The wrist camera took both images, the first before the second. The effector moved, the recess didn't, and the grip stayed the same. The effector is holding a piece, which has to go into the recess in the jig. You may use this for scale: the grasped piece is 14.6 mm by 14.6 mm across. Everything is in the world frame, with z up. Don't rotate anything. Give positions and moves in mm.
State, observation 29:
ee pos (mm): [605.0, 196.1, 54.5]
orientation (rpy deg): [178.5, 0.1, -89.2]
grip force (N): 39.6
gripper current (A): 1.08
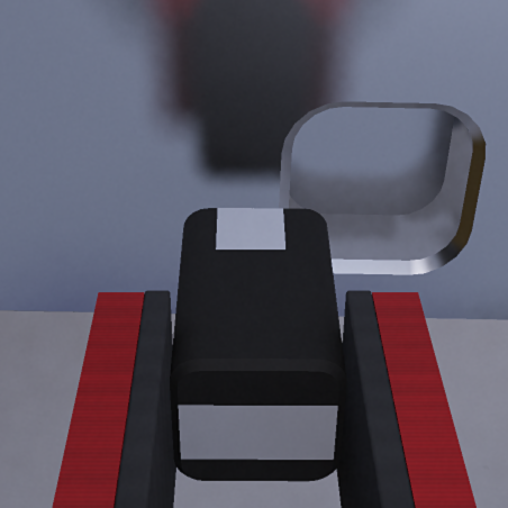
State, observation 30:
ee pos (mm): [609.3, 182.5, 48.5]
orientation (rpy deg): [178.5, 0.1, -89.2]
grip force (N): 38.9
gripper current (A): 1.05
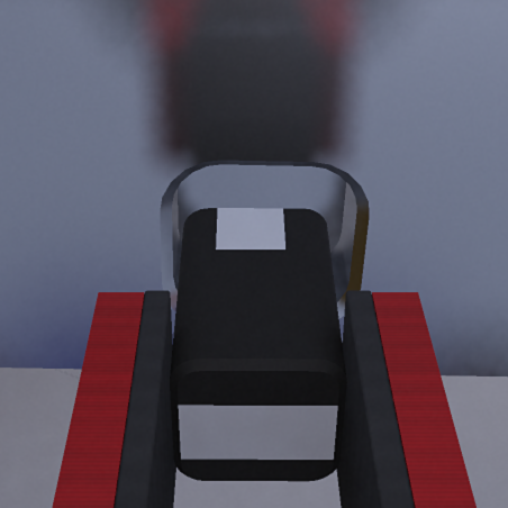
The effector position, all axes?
[609.3, 182.5, 48.5]

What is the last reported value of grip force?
38.9 N

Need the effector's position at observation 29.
[605.0, 196.1, 54.5]

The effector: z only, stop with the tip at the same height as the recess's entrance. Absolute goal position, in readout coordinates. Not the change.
[609.3, 182.5, 39.8]
